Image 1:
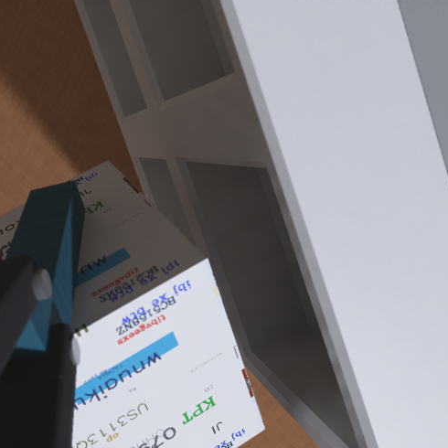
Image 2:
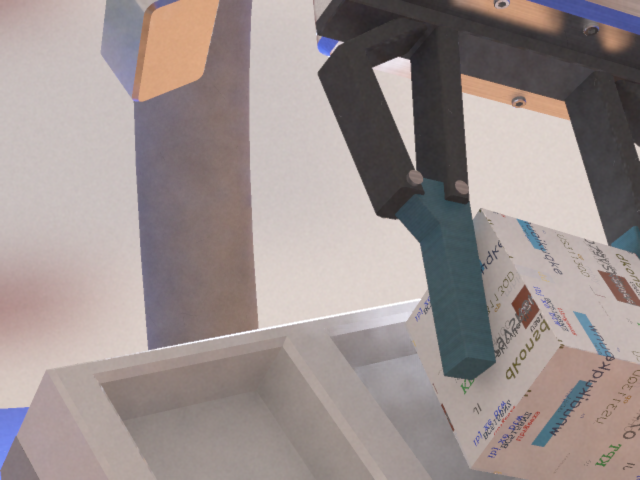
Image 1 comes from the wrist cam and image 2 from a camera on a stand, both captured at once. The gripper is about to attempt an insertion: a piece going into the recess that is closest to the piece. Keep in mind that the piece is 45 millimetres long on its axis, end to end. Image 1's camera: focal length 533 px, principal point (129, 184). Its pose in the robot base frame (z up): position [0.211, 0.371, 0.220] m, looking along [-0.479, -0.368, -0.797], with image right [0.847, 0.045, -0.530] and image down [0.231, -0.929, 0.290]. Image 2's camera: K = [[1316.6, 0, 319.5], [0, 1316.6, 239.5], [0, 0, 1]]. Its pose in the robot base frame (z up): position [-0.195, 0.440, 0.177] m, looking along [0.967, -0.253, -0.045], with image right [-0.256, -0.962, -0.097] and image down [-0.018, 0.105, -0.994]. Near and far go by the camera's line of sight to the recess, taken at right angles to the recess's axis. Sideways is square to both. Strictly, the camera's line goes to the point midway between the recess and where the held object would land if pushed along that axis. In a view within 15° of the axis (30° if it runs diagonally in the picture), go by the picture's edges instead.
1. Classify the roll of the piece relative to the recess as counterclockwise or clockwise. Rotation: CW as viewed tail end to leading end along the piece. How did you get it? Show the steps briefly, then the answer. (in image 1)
Across its leading end, its midline runs from (148, 199) to (208, 354)
Matched to the recess, that would run from (134, 189) to (226, 375)
So it's rolled about 23° clockwise
Final answer: clockwise
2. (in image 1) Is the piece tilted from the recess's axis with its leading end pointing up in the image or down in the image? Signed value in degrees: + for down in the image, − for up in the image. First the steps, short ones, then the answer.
Leading end at (181, 284)
30 mm back along its center line: (83, 340)
If it were straight, that would be at (77, 327)
The difference has a component of 15.1 px down in the image
At about 3.89 px/mm, that's 15.1 / 3.89 = 3.9 mm
Its tail end leans asin(3.9 / 30) = 7° that way, so its leading end points up in the image
Final answer: -7
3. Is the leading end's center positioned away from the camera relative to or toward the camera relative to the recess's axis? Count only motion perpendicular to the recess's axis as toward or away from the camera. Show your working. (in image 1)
Image 1: leading end at (181, 284), recess at (252, 287)
Image 2: leading end at (517, 410), recess at (461, 392)
Let g be the gap along the axis, d the offset away from image 1's camera, and s the offset downward in image 1
s ≈ -7.4 mm
In image 1 it looks 17.2 mm out along the axis: 0.97 g + 0.25 d + 0.01 s = 17.2
In image 2 it looks 15.9 mm across the axis (right is positive): 1.0 d + 0.1 s = 15.9
Solving: g = 13.5 mm, d = 16.6 mm
Final answer: away
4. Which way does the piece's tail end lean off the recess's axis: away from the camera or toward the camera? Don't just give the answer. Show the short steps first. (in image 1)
If it were straight, the piece would be seen about 82° from end-on
It's seen about 80° from end-on
Its tail end leans 82 - 80 = 2° toward the camera, so its leading end points away from the camera
Final answer: toward
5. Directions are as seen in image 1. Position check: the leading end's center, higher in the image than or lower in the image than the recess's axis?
higher
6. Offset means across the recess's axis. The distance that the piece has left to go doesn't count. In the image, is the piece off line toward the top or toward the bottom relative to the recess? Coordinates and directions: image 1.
Toward the top
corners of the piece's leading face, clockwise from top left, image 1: (108, 159), (208, 257), (265, 428), (166, 300)
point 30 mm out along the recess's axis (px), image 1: (137, 335)
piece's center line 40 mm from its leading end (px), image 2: (591, 308)
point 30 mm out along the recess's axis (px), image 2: (510, 326)
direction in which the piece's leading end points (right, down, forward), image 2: [-0.45, 0.77, 0.46]
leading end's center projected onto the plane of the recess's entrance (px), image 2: (494, 439)
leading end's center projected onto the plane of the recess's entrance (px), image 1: (226, 266)
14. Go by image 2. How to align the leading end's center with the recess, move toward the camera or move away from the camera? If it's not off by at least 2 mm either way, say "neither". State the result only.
away
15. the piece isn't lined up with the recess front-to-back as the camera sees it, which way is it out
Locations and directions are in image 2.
forward, toward the camera
